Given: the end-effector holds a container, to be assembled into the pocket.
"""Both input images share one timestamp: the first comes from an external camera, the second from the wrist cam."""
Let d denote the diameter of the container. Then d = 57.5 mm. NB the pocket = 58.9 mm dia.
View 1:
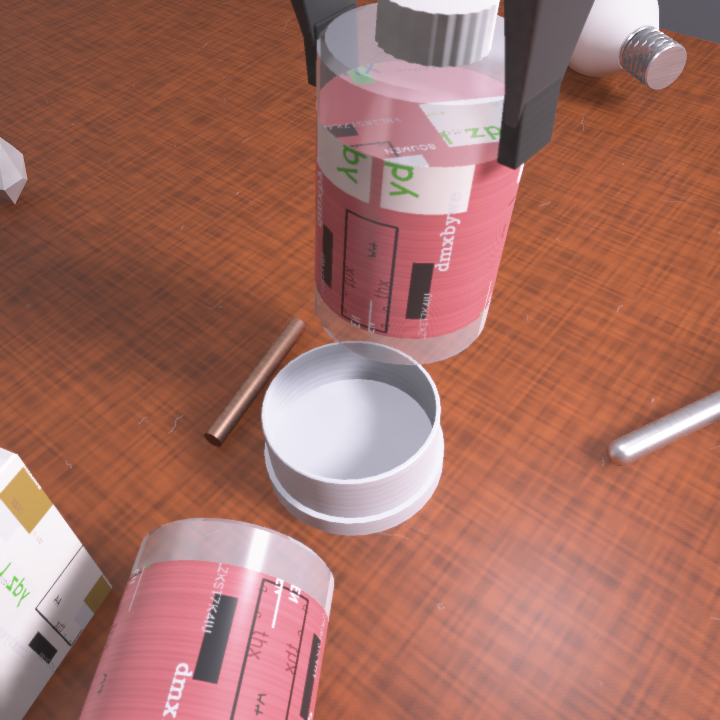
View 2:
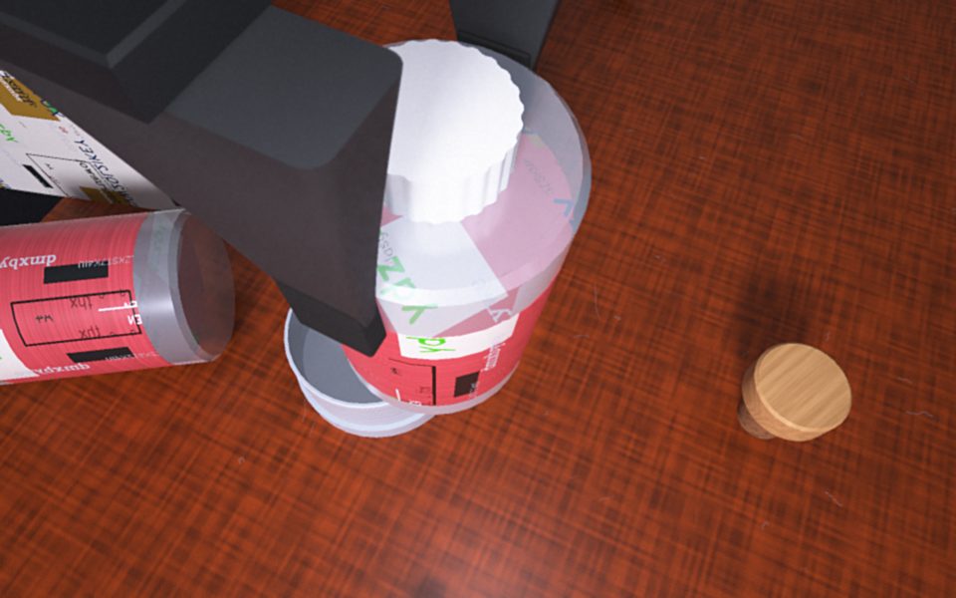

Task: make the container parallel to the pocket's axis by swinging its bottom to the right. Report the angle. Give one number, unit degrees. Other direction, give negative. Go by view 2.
2.2
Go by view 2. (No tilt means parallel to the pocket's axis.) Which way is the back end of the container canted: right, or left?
It's canted right.
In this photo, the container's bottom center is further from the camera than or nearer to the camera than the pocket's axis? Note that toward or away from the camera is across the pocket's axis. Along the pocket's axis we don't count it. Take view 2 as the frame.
Nearer
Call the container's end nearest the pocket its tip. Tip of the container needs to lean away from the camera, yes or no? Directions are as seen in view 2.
No
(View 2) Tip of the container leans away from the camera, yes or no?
Yes
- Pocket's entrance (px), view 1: [350, 405]
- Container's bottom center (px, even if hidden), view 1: [399, 306]
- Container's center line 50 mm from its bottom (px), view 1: [416, 176]
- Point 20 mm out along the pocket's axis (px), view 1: [346, 368]
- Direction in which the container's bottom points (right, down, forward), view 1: [-0.05, 0.69, 0.72]
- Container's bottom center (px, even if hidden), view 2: [435, 324]
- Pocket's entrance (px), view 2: [370, 324]
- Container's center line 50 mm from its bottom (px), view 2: [435, 251]
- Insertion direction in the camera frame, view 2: [0.00, 0.46, 0.89]
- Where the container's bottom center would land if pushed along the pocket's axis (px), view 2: [440, 355]
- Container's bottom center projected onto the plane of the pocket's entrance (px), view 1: [400, 356]
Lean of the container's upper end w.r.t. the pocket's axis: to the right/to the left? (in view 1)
Right
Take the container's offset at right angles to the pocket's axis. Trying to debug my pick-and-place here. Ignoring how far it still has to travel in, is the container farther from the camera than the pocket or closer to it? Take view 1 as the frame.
Farther
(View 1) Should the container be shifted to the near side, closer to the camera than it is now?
Yes
